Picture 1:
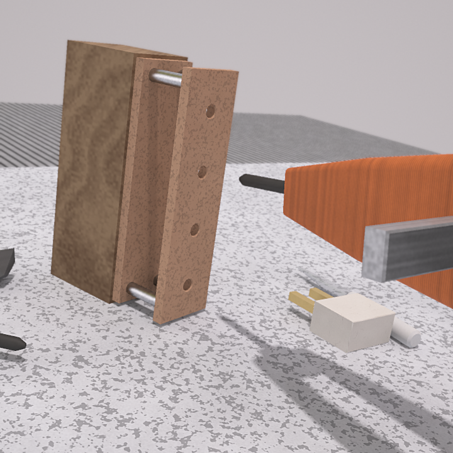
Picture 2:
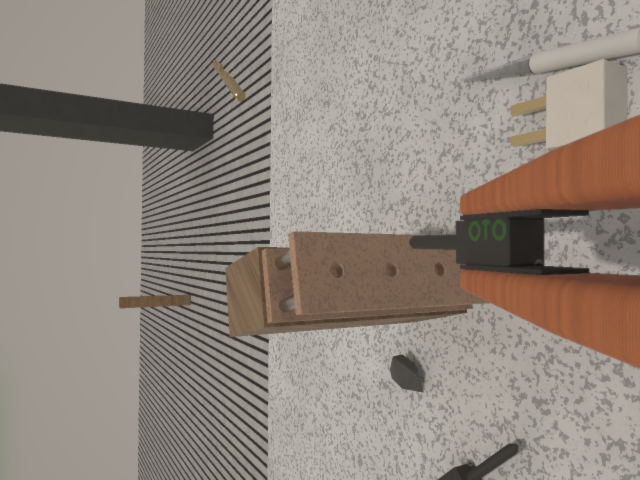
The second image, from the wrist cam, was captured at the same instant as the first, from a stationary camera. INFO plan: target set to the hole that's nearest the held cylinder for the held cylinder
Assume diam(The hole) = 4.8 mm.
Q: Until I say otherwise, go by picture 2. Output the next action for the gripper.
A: Swing the held cylinder's tail end 11 deg toward the top of the picture and 12 deg away from the viewer, pivoting on its tip. Move the held cylinder 6.6 mm toward the bottom of the picture and 1.8 mm toward the viewer. Then guide it straight in.
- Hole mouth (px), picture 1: x=203, y=172
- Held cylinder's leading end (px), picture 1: x=240, y=178
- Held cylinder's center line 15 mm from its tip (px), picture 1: x=267, y=184
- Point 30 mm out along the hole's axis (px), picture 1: x=268, y=193
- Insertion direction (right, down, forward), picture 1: [-0.77, -0.28, 0.57]
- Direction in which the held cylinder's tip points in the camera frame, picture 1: [-0.61, -0.17, 0.78]
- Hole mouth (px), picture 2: x=392, y=269
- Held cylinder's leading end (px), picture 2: x=411, y=242
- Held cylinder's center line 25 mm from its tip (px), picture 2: x=457, y=242
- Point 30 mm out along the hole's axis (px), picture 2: x=451, y=249
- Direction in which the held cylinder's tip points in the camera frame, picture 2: [-0.36, 0.01, 0.93]
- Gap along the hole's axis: 12.4 mm
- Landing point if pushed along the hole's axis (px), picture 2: x=389, y=251
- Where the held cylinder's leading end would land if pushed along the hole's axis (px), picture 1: x=214, y=170
